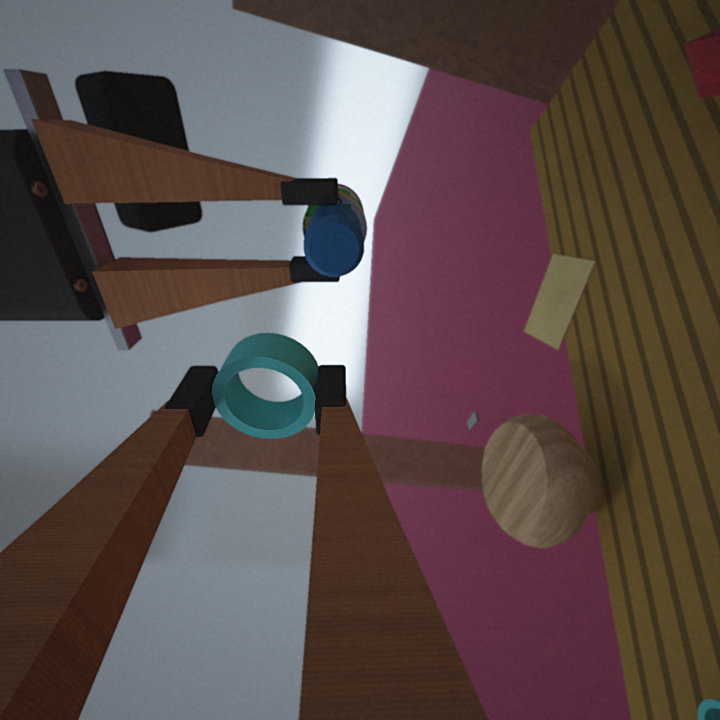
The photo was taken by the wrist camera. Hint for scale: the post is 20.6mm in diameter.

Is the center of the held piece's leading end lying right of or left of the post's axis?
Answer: left
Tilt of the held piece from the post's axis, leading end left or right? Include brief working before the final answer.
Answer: Leading end at (274,373)
10 mm back along its center line: (267,393)
If it were straight, that would be at (268,393)
The difference has a component of 1.6 px left
At about 3.55 px/mm, that's 1.6 / 3.55 = 0.5 mm
Its rear end leans asin(0.5 / 10) = 3° that way, so its leading end points right
Answer: right
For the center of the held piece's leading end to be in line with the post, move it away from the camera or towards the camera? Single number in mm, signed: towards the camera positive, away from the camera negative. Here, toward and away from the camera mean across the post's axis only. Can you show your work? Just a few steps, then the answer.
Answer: Leading end at (274,373), post at (334,249)
Gap along the axis ≈ 27.7 mm
Pushed straight on, it lands at (285,332)
Its miss has a component of 91.7 px away from the camera
Scale that way ≈ 2.67 px/mm
Offset = 91.7 / 2.67 = 34.3 mm
Answer: 34.3
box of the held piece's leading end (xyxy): [226, 332, 320, 409]
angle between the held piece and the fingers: 3°
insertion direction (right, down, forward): [-0.03, -0.54, 0.84]
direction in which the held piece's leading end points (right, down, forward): [0.02, -0.54, 0.84]
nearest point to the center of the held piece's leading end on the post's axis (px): (332,277)
